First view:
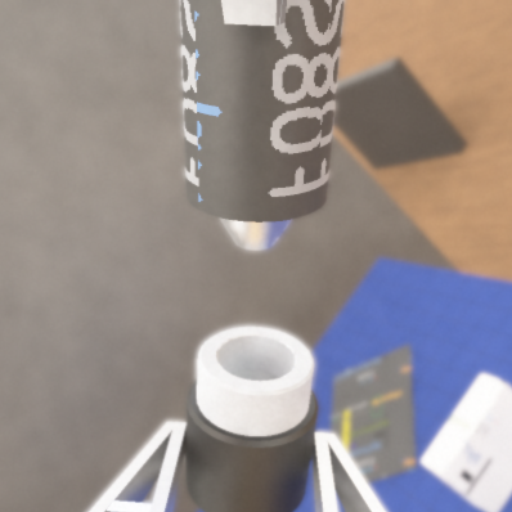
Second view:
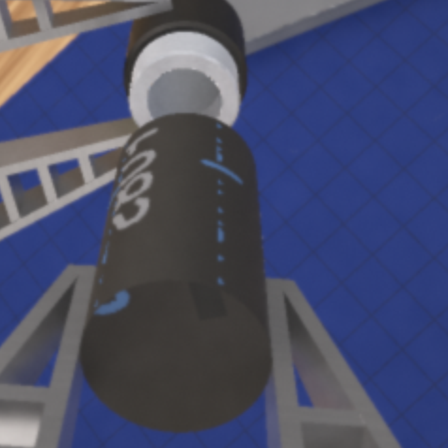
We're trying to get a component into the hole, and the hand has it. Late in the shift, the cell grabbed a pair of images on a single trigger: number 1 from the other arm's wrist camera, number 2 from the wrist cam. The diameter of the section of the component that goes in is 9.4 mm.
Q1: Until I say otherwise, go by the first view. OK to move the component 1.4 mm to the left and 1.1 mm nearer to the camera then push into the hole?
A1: Not yet. That move goes the wrong way. Tilt the component's tail end 2 degrees to the right, pivoting on its tip. Move the component 1.4 mm to the right and 1.1 mm nearer to the camera. Then push it straight in.
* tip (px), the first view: (254, 241)
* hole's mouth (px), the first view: (256, 356)
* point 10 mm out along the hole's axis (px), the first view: (261, 293)
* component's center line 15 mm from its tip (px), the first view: (258, 120)
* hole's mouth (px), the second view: (184, 102)
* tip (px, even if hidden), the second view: (188, 151)
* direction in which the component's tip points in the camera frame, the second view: [0.06, -0.40, 0.91]
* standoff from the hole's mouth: 16.6 mm
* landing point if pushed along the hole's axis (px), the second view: (189, 92)
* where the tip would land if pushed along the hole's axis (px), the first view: (246, 350)
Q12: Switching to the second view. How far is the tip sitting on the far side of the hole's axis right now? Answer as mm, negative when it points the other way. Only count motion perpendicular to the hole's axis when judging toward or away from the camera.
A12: -1.6
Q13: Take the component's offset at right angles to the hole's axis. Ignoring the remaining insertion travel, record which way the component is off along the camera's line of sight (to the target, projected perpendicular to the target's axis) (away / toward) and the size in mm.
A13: Toward, 1.6 mm
